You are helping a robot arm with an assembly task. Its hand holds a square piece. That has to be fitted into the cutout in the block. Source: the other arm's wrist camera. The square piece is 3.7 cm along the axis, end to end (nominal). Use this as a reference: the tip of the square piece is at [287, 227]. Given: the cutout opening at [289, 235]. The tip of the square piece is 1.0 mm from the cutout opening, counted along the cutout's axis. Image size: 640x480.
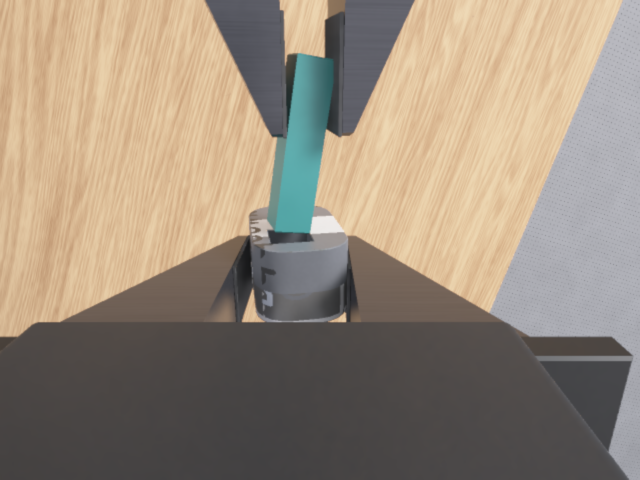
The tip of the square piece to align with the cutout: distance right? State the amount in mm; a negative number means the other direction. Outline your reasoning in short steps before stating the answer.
Tip at [287, 227], cutout at [289, 235]
Gap along the axis ≈ 1.0 mm
Pushed straight in, it lands at [288, 232]
Its miss has a component of 1.6 px left
Scale that way ≈ 4.36 px/mm
Offset = 1.6 / 4.36 = 0.4 mm
Answer: +0.4

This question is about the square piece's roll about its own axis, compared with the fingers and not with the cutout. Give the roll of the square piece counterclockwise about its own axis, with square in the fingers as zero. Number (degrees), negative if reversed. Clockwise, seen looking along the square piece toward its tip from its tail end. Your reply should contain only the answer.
+8

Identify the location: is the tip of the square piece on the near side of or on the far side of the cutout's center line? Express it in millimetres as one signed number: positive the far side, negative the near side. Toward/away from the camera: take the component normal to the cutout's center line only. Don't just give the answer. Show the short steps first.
Tip at [287, 227], cutout at [289, 235]
Gap along the axis ≈ 1.0 mm
Pushed straight in, it lands at [288, 232]
Its miss has a component of 3.3 px to the far side
Scale that way ≈ 1.45 px/mm
Offset = 3.3 / 1.45 = 2.3 mm
Answer: +2.3

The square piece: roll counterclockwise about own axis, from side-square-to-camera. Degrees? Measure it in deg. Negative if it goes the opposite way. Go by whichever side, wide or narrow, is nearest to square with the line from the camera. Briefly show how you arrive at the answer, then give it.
Across its tip, its midline runs from [270, 226] to [304, 228]
Square to the camera, that would run from [270, 225] to [305, 230]
So it's rolled about 17° counterclockwise
Answer: +17

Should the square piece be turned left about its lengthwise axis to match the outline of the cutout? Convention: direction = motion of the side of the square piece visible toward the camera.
Yes

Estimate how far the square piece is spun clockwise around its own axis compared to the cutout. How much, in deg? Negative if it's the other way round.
-8

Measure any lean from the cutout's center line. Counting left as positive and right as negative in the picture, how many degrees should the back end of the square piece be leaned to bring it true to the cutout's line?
9°

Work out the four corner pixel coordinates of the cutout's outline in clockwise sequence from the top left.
[267, 229], [306, 227], [313, 241], [270, 243]

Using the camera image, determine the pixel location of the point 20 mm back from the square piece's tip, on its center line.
[299, 140]

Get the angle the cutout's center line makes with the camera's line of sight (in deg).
70

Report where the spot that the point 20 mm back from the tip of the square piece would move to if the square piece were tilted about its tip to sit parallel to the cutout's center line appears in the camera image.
[285, 140]
